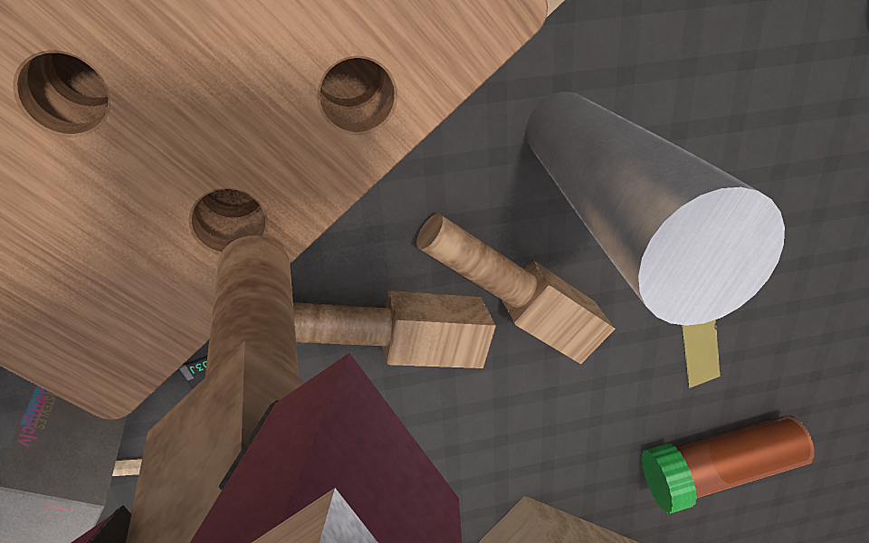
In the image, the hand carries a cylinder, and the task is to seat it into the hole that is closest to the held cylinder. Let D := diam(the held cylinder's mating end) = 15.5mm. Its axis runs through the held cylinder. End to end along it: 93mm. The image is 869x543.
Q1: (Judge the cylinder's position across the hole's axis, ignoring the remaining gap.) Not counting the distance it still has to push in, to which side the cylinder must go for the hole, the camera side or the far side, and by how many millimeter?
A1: To the camera side, 6.3 mm.
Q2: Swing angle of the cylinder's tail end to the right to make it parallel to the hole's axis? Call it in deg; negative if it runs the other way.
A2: 0
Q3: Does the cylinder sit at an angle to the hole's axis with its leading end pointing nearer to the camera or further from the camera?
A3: further
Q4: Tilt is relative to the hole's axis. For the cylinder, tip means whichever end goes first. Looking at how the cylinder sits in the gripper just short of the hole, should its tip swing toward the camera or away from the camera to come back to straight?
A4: Its tip should swing 2° toward the camera.
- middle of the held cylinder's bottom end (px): [254, 267]
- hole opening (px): [228, 223]
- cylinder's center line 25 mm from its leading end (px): [253, 328]
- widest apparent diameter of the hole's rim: 74 px
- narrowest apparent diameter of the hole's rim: 63 px
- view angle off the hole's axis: 26°
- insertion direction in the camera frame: [-0.21, -0.50, 0.84]
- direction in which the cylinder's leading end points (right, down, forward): [-0.22, -0.48, 0.85]
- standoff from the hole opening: 0.83 cm
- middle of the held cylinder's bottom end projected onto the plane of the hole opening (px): [254, 249]
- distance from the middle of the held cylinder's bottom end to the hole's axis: 0.87 cm
